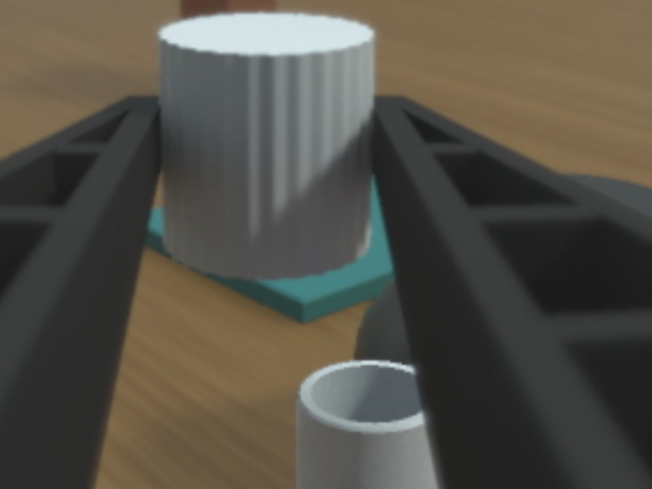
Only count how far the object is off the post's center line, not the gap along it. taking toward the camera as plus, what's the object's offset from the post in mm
+2.7 mm
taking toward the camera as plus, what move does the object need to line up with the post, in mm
-2.7 mm
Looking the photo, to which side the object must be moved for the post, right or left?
Right
